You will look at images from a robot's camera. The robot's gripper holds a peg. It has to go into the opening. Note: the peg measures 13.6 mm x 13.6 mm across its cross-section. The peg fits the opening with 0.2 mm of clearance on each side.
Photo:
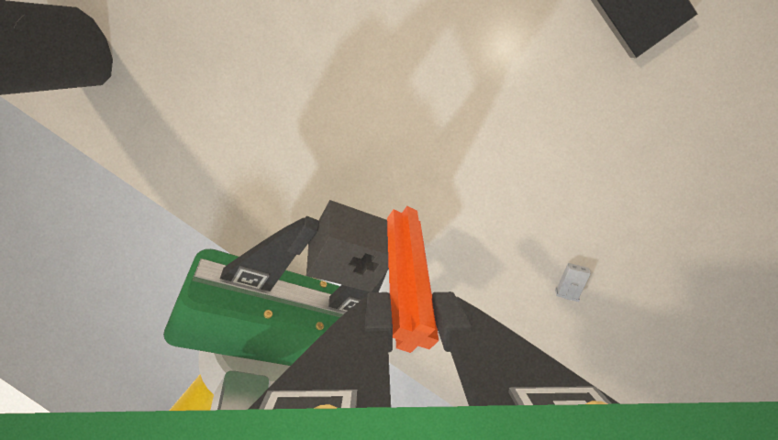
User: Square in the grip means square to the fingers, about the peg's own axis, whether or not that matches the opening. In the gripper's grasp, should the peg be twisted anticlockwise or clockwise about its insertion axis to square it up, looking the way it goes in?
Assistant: Anticlockwise
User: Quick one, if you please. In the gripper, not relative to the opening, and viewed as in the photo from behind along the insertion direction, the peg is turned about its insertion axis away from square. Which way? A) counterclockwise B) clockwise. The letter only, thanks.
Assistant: B
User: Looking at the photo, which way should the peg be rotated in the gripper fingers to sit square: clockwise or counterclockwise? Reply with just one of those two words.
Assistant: counterclockwise
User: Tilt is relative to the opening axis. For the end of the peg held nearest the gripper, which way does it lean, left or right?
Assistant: left
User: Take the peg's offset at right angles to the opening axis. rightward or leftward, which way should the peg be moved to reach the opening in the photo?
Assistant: leftward
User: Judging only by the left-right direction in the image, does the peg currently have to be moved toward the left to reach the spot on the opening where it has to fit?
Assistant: Yes
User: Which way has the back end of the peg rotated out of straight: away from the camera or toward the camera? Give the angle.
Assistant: Toward the camera, 4°
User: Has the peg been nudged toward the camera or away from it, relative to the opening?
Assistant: Toward it
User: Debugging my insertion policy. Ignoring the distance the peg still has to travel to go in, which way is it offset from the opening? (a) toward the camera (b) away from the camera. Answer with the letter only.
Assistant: a
